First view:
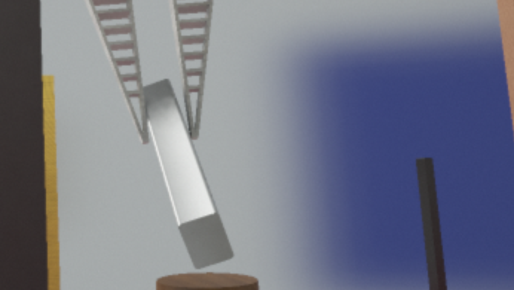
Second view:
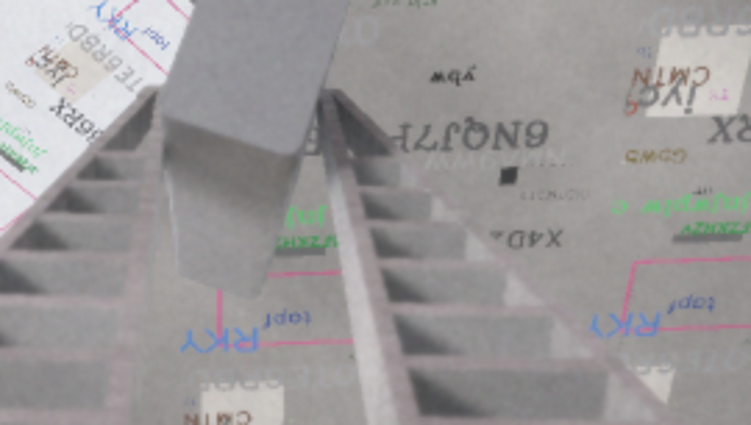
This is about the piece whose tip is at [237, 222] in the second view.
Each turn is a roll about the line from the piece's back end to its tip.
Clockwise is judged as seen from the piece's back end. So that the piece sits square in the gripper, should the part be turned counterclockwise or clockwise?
Counterclockwise

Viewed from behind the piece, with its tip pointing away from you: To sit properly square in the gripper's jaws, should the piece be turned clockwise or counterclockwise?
Counterclockwise

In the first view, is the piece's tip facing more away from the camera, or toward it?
Toward
